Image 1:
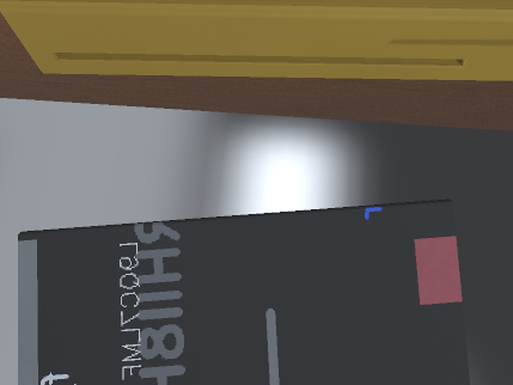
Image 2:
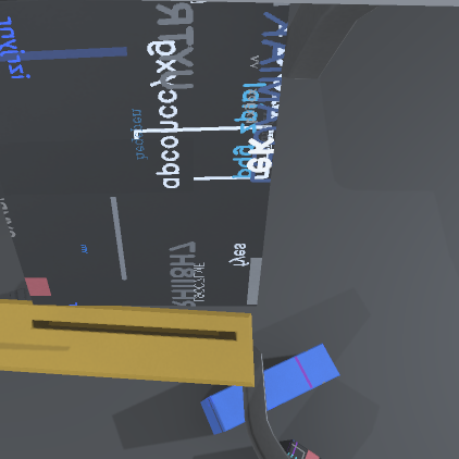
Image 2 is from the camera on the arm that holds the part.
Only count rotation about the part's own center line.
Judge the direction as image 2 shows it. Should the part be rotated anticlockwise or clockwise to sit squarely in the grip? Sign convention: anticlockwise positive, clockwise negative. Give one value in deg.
2.1
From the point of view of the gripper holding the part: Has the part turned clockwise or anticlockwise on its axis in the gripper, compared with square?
clockwise
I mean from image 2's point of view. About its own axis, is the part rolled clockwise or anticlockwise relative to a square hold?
clockwise
